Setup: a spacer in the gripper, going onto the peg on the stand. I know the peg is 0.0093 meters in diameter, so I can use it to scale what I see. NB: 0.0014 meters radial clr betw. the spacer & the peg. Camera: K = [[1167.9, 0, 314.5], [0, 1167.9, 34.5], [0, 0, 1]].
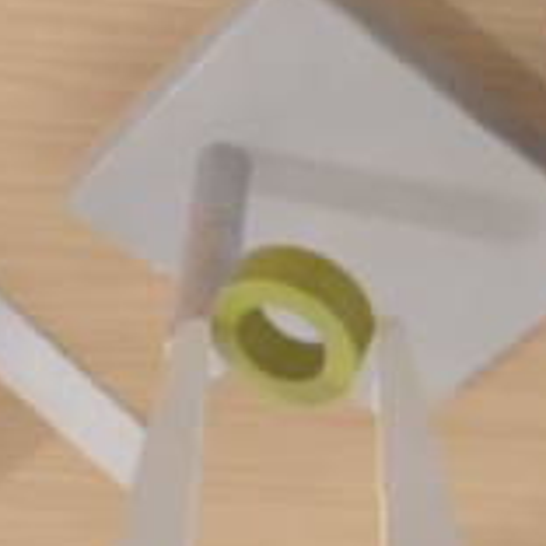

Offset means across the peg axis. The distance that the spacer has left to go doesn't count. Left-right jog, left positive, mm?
13.1 mm
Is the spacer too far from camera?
No
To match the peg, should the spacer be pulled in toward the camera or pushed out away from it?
Pushed out
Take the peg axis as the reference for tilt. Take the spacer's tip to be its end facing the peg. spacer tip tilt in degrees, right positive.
20
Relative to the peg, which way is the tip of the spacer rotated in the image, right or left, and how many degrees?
Right, 20 degrees
